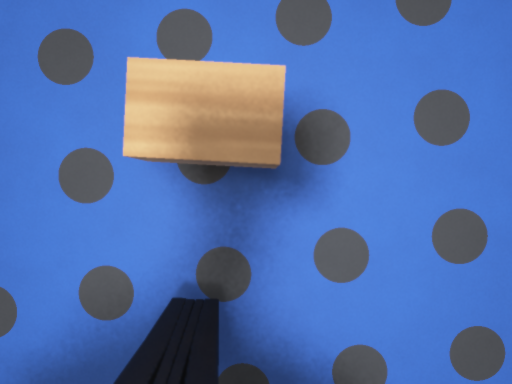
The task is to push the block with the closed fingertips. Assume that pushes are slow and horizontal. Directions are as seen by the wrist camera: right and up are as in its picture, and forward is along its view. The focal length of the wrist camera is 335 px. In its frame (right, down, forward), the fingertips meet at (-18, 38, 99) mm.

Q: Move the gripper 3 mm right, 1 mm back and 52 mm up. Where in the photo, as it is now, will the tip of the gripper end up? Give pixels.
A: (206, 143)

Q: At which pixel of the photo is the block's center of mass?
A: (209, 118)

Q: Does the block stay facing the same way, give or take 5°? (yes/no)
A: yes

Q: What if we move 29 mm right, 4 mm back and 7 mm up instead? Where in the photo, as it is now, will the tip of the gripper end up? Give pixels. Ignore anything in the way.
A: (295, 301)
